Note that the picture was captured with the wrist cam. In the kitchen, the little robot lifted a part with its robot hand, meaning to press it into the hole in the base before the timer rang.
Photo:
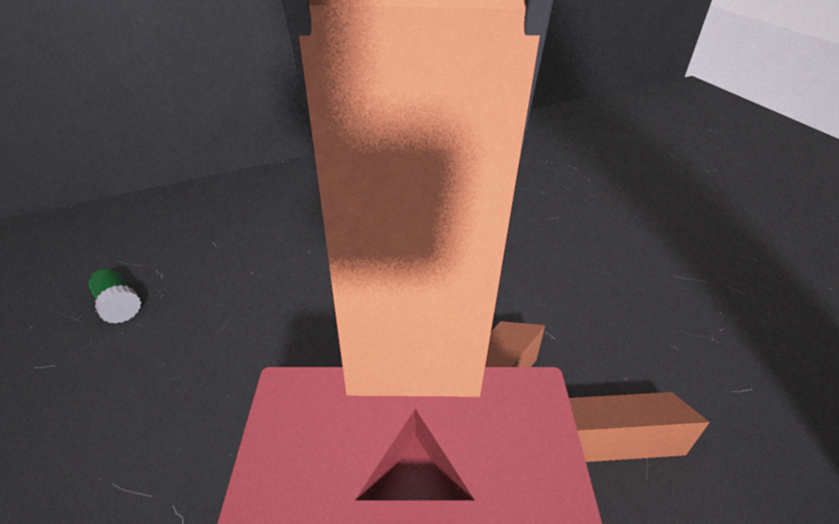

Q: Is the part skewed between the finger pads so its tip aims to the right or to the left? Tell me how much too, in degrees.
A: 1° left
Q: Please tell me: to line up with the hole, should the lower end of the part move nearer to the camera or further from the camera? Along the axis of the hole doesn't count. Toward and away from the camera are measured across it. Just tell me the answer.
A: Nearer
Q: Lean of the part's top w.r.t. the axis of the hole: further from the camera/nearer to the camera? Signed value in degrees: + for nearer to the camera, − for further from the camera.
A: -1
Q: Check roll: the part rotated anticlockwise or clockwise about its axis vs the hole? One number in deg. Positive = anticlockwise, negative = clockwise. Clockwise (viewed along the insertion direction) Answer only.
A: 0
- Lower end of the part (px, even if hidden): (413, 367)
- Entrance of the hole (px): (415, 466)
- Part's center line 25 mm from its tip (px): (414, 314)
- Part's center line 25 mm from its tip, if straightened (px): (413, 315)
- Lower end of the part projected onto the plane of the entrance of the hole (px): (414, 464)
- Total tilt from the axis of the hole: 1°
